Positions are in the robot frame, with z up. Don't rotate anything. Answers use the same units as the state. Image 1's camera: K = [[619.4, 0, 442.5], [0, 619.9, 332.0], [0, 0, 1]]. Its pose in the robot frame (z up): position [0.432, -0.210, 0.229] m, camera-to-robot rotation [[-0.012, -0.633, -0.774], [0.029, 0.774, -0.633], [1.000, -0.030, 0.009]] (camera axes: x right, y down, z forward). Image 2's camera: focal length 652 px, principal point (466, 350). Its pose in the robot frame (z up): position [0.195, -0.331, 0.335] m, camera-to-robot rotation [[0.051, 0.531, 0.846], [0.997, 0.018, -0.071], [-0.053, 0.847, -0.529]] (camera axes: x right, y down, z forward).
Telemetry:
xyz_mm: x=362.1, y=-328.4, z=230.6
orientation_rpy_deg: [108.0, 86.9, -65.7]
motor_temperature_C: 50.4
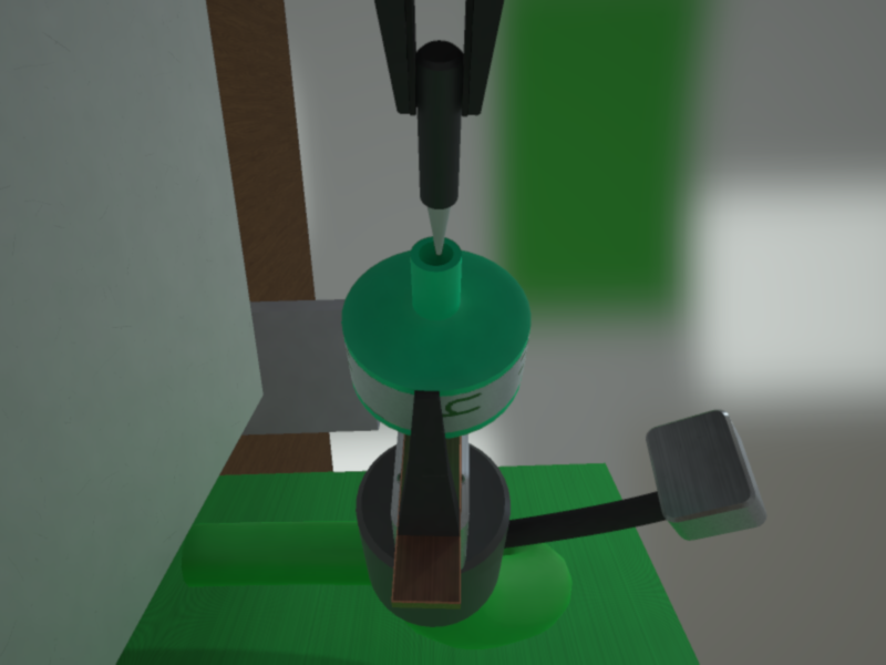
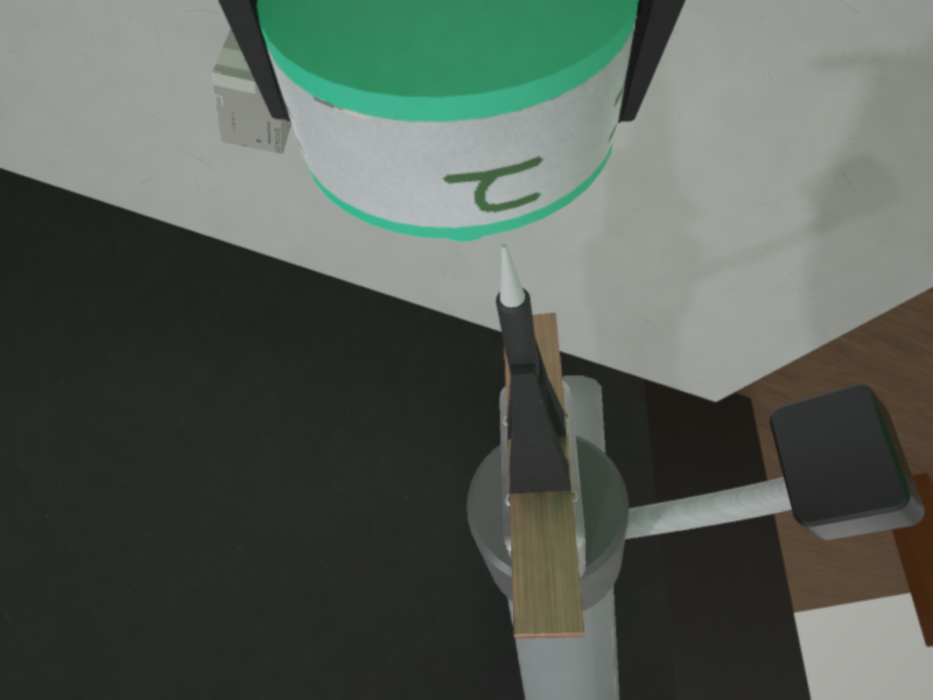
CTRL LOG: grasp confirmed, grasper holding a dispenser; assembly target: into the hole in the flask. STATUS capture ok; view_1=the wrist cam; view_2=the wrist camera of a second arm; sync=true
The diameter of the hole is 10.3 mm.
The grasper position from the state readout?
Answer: x=362.1, y=-328.4, z=230.6
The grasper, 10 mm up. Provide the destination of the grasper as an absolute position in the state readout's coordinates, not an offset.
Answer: x=362.1, y=-328.4, z=240.6
